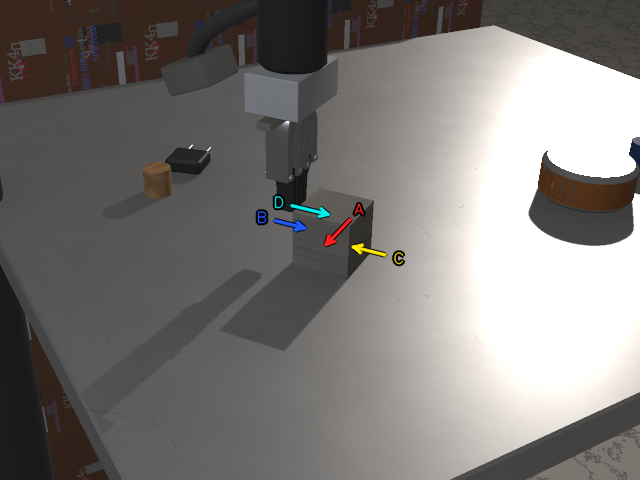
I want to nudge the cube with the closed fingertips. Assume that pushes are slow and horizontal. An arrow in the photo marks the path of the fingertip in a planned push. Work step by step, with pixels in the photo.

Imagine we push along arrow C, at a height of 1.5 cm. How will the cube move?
Center of mass: (332, 233)
Path: (384, 254) to (353, 246)
Looking along the push, its line passes 0.1 cm right of the center of mass.
That leaves almost no lever to turn it.
Answer: It slides along with almost no turn.
